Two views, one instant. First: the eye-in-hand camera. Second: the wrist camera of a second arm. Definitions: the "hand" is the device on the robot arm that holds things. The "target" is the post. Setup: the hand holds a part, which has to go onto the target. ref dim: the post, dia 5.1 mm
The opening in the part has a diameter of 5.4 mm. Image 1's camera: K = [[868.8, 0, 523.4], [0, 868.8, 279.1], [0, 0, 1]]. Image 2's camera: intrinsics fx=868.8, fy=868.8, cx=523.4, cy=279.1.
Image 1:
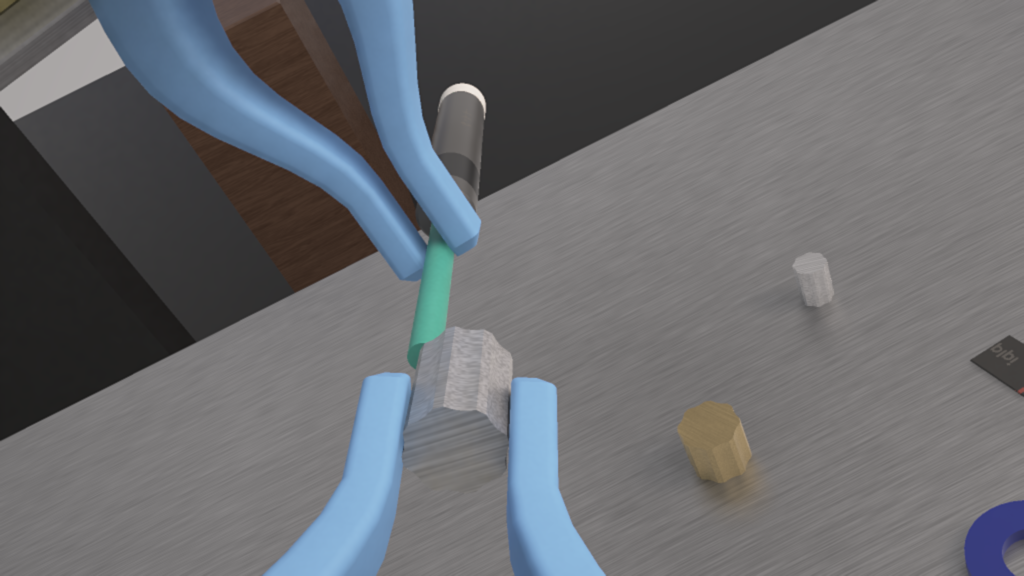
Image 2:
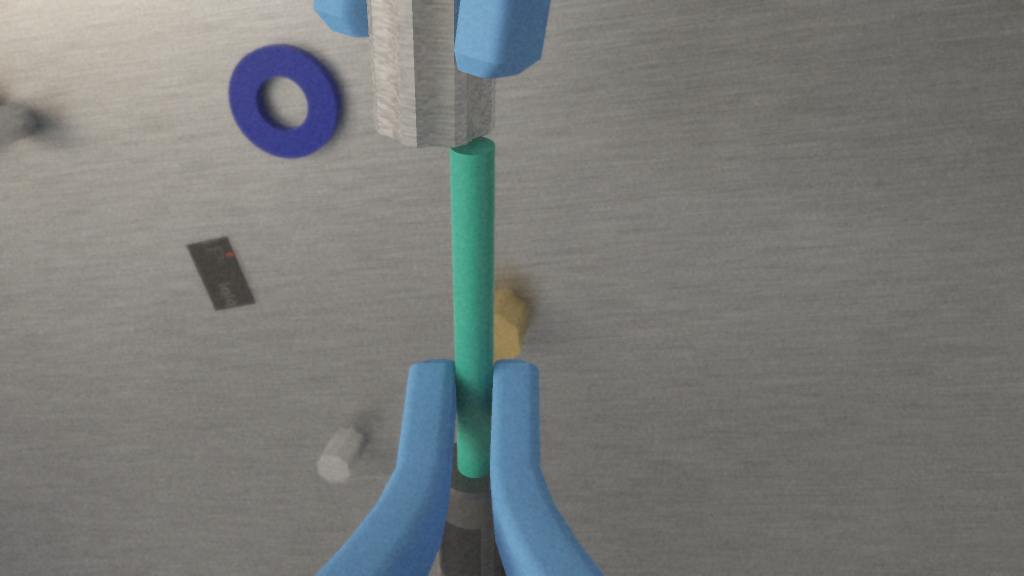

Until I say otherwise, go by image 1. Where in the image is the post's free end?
[424, 357]

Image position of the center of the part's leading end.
[465, 366]

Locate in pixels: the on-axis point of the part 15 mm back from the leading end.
[457, 428]

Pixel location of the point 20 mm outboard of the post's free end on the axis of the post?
[411, 444]

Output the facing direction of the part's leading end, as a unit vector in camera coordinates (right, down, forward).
[0.01, -0.47, 0.88]

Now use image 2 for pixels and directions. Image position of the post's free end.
[472, 145]

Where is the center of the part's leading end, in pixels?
[434, 122]

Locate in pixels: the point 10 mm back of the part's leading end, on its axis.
[433, 38]

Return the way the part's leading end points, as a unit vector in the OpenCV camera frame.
[-0.04, 0.81, 0.58]

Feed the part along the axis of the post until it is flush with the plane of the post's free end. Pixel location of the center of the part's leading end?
[435, 129]

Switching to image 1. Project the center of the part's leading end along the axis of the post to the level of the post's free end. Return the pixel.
[465, 363]

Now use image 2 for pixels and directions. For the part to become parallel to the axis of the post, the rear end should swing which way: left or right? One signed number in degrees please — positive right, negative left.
-1

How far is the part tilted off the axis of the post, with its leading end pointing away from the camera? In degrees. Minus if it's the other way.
1

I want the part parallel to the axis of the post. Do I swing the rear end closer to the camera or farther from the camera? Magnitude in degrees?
Farther, 1 deg

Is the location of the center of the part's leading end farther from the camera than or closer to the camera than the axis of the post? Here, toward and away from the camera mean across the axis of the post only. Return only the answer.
Farther

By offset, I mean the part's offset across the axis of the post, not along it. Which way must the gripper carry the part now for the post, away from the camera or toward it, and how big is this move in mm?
Toward the camera, 4.5 mm.

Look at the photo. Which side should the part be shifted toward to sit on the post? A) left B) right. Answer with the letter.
B

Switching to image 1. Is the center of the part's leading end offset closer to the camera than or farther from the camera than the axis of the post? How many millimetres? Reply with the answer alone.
Farther, 0.2 mm
